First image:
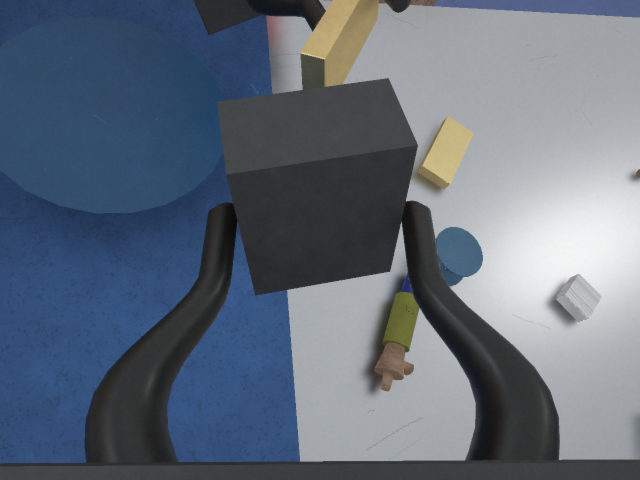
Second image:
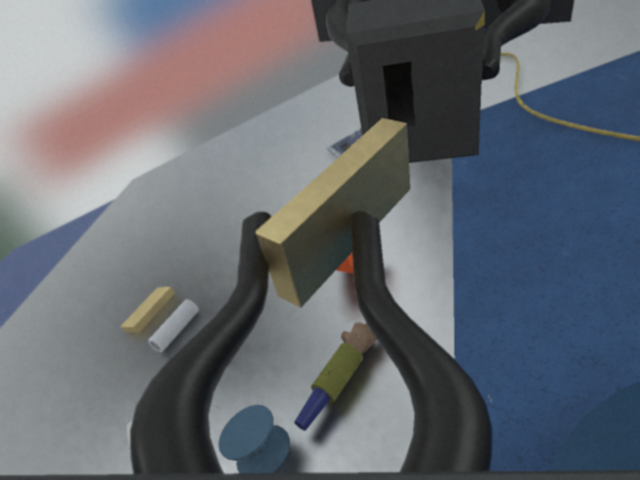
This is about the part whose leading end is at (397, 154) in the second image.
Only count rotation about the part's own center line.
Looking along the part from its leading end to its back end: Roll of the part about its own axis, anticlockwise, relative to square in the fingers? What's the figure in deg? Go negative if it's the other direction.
-13
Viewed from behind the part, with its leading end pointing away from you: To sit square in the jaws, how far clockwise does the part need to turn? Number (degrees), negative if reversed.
+13
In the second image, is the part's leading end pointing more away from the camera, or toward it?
Away
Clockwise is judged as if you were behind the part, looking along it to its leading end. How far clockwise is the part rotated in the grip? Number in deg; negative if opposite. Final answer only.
-13
